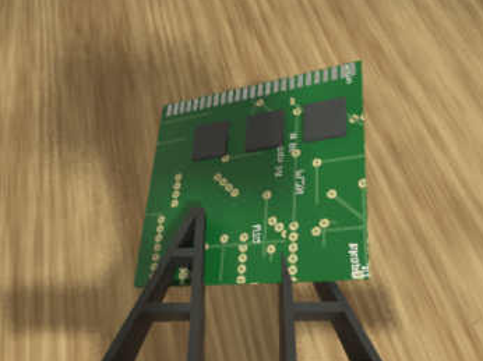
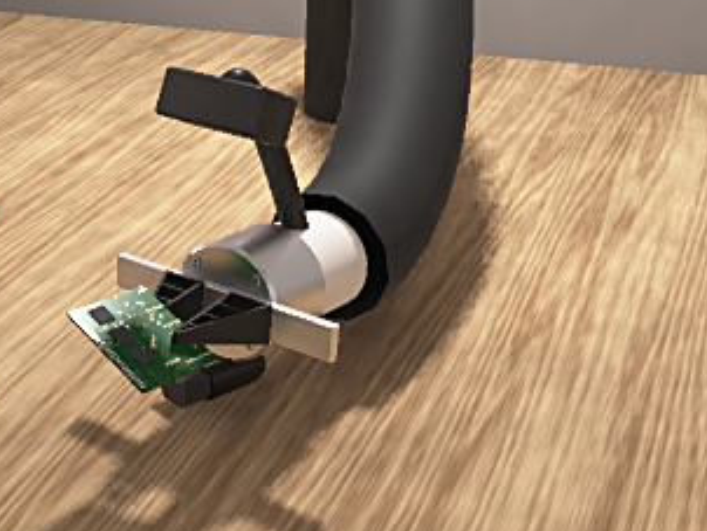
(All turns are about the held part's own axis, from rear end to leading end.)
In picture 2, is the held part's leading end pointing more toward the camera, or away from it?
toward

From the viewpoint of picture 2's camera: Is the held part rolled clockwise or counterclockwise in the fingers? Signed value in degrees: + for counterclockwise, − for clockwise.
-23
